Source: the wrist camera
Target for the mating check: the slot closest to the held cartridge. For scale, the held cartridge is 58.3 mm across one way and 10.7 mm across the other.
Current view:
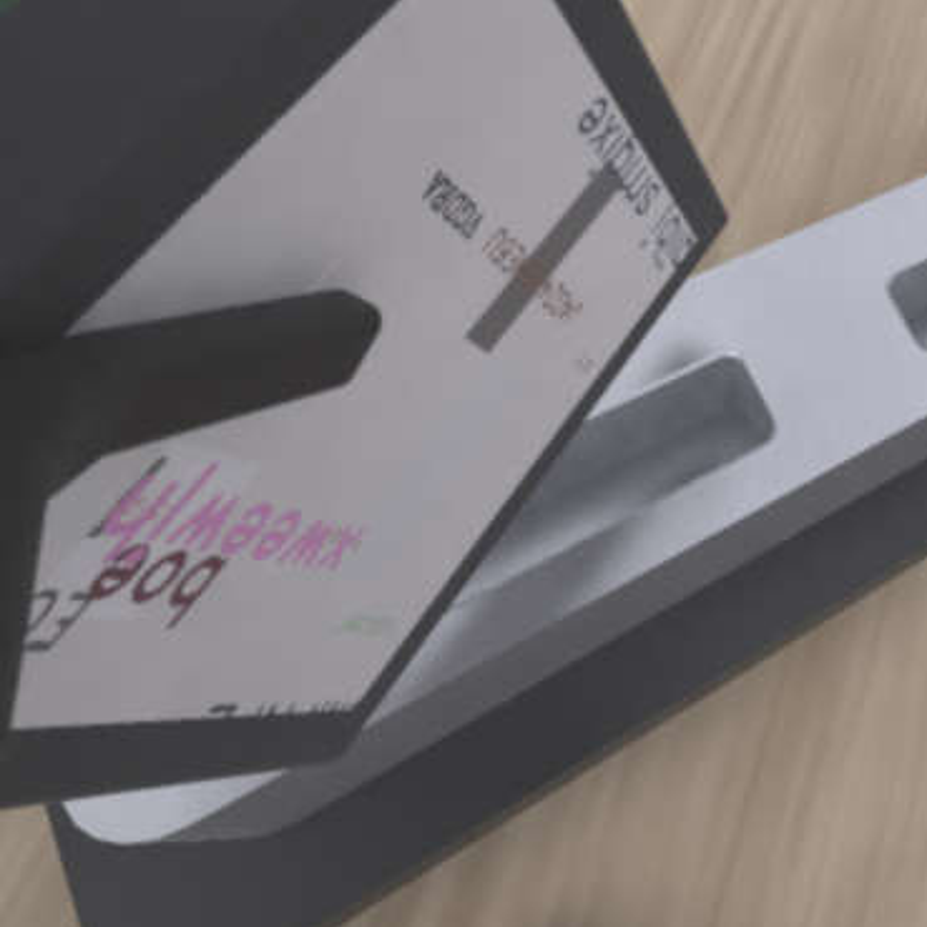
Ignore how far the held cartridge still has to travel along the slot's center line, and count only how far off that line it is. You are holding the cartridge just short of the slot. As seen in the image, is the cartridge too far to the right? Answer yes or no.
Yes
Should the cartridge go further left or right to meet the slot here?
left
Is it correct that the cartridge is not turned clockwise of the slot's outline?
Yes
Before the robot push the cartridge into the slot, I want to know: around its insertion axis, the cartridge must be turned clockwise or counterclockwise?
Clockwise
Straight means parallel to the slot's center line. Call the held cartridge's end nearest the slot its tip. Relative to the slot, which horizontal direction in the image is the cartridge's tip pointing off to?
Right
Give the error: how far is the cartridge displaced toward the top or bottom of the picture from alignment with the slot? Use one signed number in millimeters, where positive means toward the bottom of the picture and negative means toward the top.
-3.5 mm
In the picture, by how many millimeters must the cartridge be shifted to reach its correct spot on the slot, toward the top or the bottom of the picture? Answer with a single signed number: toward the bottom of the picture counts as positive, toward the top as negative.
+3.5 mm
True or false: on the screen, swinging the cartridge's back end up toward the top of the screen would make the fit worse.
False
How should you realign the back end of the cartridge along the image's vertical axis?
Tilt it up
